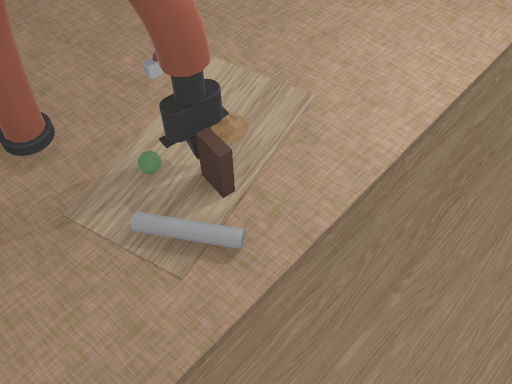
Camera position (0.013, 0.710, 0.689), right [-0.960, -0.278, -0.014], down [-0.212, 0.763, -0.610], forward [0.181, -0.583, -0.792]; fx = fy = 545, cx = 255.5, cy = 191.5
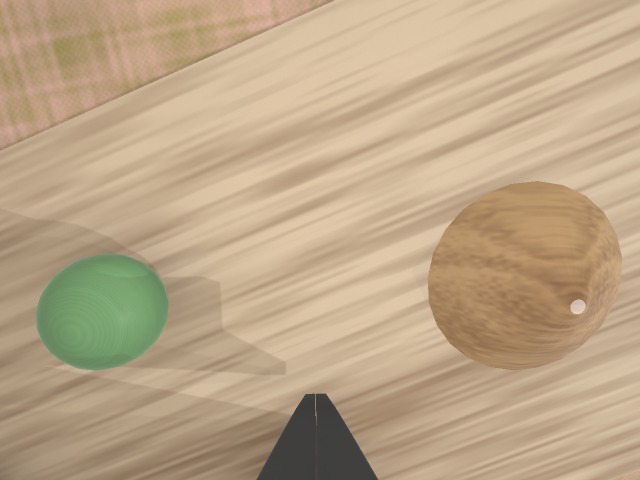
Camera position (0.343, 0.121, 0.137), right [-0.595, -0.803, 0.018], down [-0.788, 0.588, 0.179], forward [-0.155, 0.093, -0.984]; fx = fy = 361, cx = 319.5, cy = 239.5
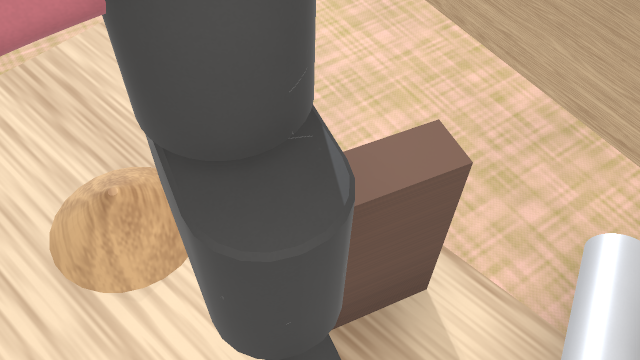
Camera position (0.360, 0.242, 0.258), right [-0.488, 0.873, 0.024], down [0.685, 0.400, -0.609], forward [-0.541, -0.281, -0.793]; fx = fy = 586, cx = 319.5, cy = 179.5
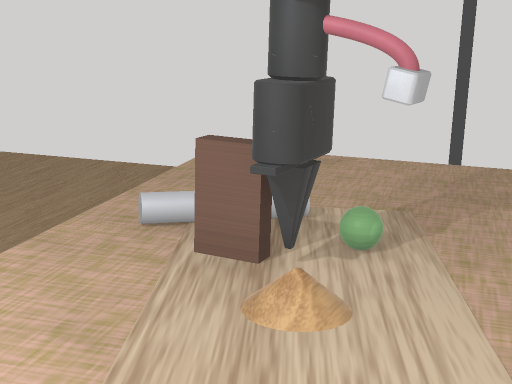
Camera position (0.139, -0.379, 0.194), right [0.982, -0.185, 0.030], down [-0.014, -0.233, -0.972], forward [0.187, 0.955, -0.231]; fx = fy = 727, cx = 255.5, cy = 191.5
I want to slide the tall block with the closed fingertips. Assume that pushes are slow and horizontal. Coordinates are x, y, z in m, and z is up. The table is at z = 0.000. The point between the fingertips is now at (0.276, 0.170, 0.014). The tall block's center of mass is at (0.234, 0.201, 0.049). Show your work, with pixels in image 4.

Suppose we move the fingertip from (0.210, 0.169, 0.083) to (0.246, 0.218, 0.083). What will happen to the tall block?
Center of mass: (233, 198)
Path: (210, 165) to (245, 153)
The push is 0.083 m up, and the edge of the base is 0.011 m past the center of mass.
Tipping takes table friction over about 0.1, and most tables have more.
Answer: It starts to tip over.
